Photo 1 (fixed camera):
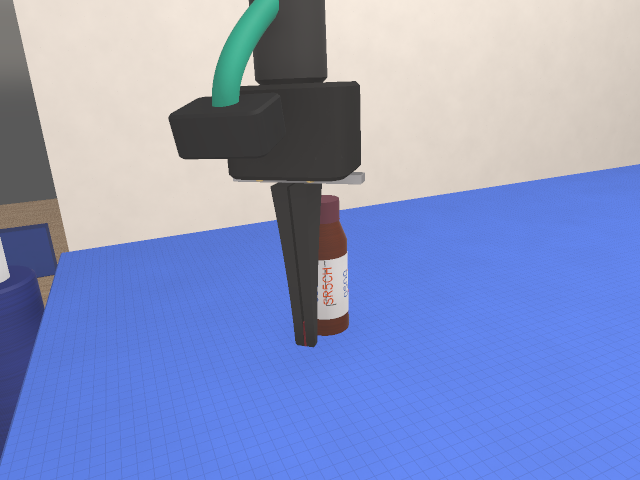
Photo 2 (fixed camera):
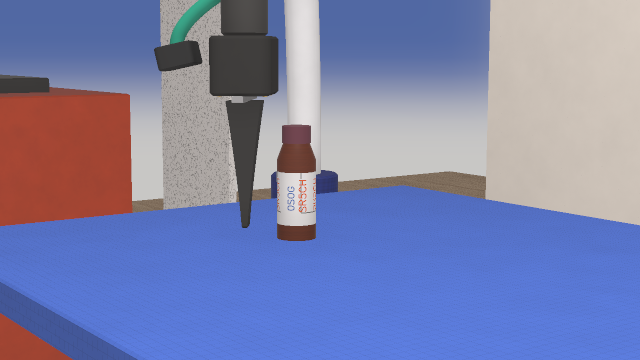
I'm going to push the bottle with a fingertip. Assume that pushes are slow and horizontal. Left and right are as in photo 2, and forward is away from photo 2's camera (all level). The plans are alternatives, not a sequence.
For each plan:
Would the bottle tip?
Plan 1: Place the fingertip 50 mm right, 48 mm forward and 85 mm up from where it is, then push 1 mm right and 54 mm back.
Yes.
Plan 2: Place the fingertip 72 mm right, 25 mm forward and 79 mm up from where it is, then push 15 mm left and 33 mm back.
Yes.
